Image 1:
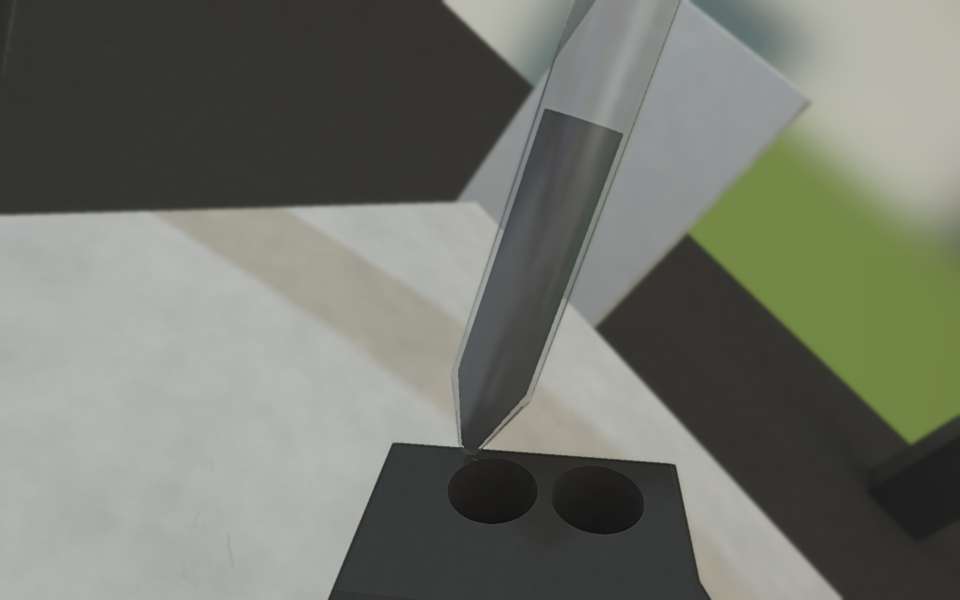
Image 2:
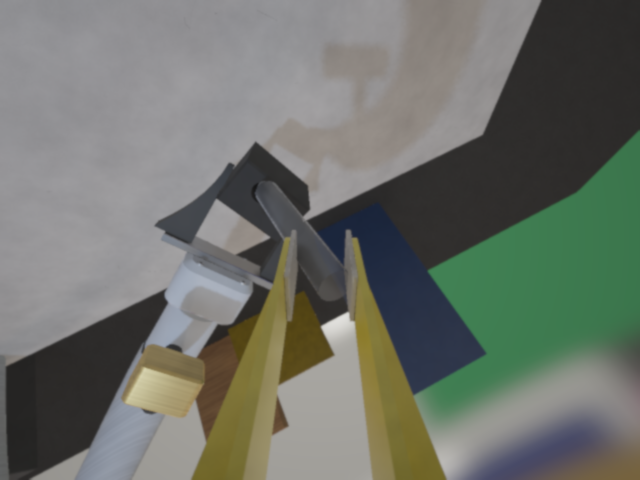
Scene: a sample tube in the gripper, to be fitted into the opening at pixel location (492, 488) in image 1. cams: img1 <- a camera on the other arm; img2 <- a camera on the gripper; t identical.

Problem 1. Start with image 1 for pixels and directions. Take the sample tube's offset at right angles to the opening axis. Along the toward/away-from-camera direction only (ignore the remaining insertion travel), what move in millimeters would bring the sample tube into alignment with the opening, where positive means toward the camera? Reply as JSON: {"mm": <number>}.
{"mm": 6.5}
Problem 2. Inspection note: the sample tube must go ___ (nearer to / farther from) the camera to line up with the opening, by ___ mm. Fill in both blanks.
Nearer to, 6.5 mm
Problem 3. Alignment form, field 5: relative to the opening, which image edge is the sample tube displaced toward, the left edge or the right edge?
Left edge
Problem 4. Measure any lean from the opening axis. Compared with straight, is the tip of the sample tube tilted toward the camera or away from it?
The tip is tilted 9° toward the camera.
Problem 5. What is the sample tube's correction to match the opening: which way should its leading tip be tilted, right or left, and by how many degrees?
Right, 19 degrees
